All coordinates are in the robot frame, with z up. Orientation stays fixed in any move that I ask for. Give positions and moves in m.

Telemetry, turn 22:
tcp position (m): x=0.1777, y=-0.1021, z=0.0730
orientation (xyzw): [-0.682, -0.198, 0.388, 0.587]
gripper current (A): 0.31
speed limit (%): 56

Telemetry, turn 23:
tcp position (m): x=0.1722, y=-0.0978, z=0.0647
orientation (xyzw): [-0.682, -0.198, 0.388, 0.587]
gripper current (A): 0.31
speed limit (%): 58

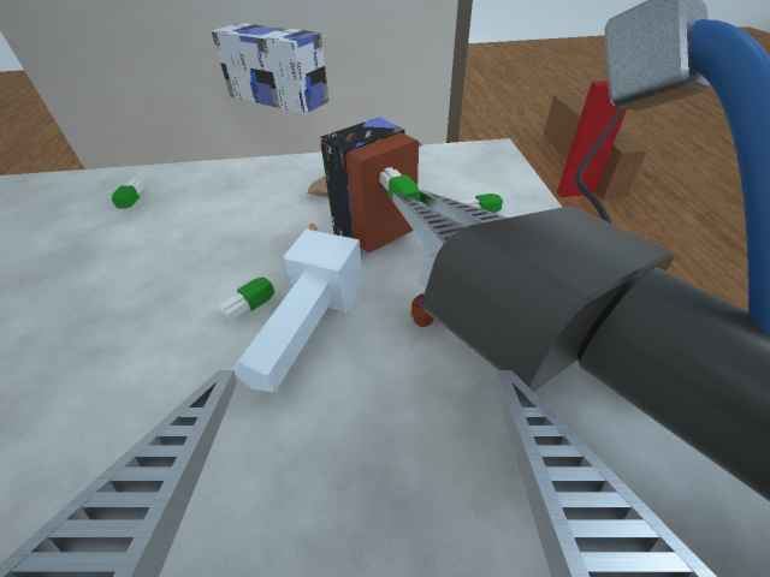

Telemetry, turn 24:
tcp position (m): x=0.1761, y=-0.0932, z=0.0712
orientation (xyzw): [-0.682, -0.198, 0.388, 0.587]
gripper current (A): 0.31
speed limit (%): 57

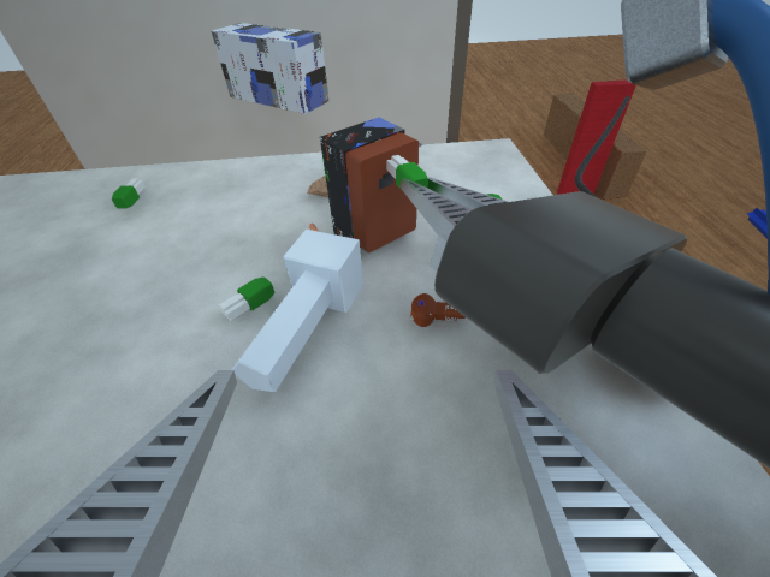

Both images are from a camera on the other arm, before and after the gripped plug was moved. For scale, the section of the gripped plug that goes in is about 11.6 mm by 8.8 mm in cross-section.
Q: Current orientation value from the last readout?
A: [-0.682, -0.198, 0.388, 0.587]

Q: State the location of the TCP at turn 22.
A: x=0.1777, y=-0.1021, z=0.0730
